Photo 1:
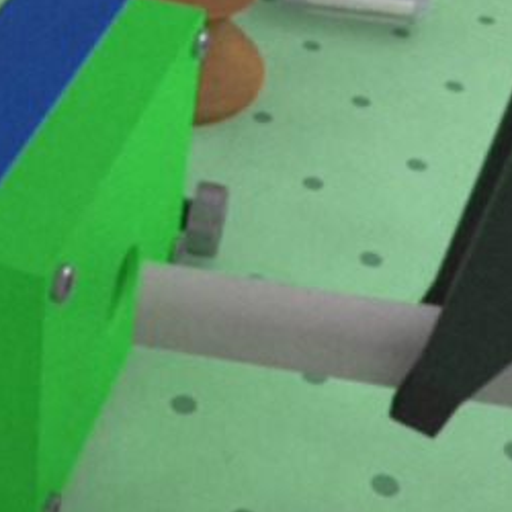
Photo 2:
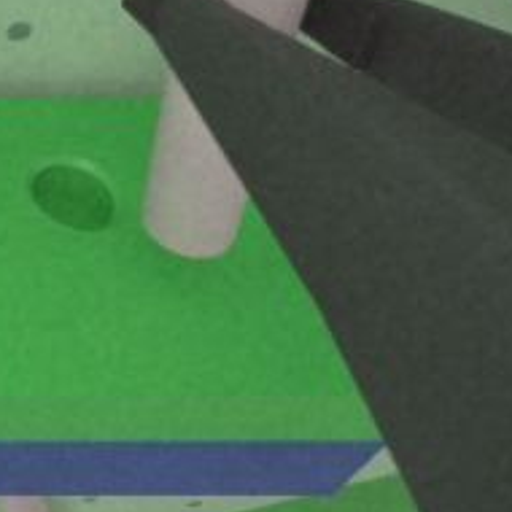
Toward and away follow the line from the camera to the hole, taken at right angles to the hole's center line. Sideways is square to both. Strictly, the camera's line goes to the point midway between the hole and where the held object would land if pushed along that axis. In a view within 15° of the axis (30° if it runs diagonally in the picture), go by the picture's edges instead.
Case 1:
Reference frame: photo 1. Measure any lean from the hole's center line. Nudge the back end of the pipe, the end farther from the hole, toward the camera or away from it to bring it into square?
Toward the camera
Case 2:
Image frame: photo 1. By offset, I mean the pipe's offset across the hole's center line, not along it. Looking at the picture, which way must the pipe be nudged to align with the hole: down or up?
Up
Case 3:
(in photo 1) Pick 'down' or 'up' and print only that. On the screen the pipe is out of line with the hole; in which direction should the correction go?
up
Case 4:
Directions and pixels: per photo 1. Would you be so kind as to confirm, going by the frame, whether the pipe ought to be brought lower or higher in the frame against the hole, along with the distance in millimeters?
Higher, 1.7 mm
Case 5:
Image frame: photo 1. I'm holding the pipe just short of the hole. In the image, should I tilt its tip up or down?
Up
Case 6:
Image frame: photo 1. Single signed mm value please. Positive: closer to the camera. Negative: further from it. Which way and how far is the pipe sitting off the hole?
20.0
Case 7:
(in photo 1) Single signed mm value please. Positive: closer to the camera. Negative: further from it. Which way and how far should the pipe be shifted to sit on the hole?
-20.0
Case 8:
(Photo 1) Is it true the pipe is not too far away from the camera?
Yes
